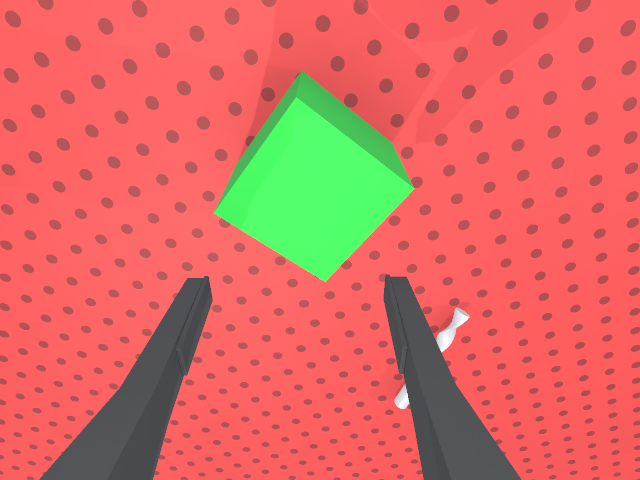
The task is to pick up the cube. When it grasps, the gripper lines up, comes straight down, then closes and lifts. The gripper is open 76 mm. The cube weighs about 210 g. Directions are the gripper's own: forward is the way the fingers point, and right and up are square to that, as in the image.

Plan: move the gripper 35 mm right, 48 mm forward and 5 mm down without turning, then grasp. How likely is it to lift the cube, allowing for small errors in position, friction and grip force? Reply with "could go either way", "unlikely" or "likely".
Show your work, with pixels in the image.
Open fingertips: (296, 240) and (436, 239)
Their height above the table: 31 mm
Way in: a finger hits the cube at (292, 261).
Answer: unlikely
